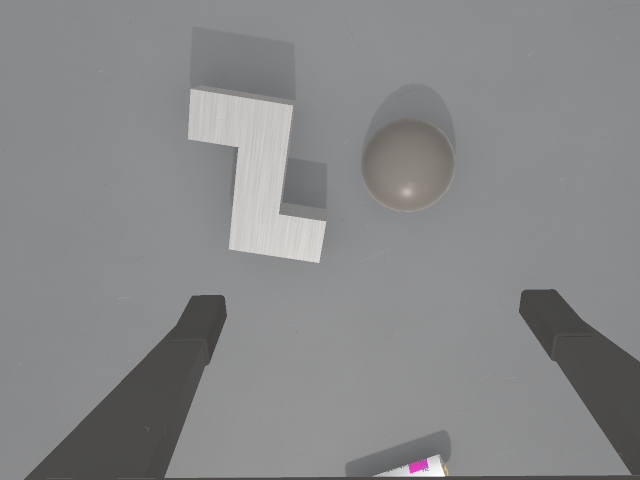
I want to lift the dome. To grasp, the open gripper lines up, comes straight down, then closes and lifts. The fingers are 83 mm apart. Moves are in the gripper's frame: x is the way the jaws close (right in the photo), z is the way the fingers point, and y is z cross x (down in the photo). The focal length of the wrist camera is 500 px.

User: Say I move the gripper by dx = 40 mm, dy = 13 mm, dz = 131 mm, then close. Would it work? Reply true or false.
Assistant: false

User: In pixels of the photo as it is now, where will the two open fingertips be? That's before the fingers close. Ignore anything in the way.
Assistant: (349, 204) and (506, 201)

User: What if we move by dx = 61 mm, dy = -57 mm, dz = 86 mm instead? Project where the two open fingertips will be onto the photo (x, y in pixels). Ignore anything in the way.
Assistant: (405, 71) and (616, 65)

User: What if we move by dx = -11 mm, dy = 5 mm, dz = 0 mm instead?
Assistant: (191, 322) and (479, 317)

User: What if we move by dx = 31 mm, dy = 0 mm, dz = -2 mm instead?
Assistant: (335, 307) and (636, 303)

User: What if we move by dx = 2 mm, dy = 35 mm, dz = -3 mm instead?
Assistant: (243, 411) and (516, 409)
